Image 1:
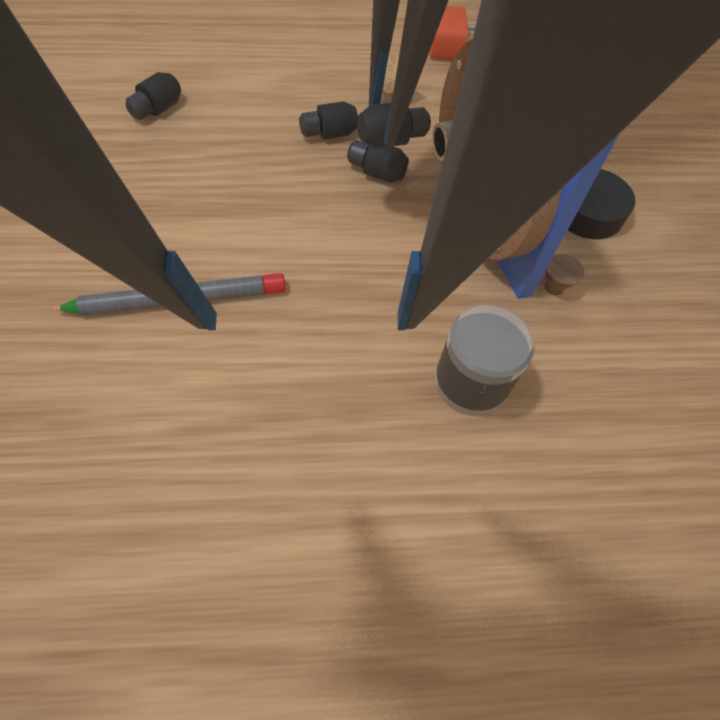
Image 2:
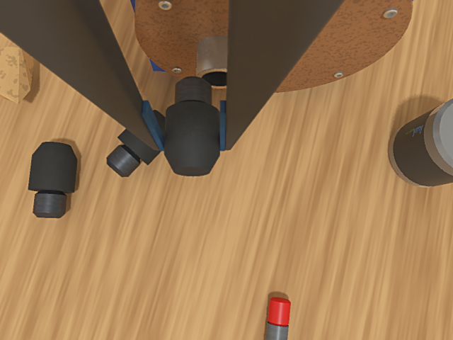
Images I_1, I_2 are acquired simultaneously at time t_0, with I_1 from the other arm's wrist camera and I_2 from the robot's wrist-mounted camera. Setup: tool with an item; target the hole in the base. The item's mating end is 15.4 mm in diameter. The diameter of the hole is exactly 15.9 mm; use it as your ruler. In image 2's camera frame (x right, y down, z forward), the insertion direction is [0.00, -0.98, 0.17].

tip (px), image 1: (426, 121)
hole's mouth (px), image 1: (439, 142)
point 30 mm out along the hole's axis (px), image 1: (389, 151)
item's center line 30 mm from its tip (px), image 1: (376, 126)
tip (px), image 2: (193, 82)
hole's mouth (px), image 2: (219, 79)
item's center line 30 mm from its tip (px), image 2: (192, 150)
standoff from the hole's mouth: 5 mm
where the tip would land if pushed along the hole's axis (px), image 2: (193, 72)
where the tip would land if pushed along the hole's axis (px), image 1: (434, 120)
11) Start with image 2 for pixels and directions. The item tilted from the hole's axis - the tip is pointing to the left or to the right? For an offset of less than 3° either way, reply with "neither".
neither
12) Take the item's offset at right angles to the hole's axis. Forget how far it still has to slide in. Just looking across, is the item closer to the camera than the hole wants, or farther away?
closer
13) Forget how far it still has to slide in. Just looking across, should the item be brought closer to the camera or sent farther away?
farther away
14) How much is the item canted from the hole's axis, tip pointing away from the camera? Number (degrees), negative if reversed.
5.5
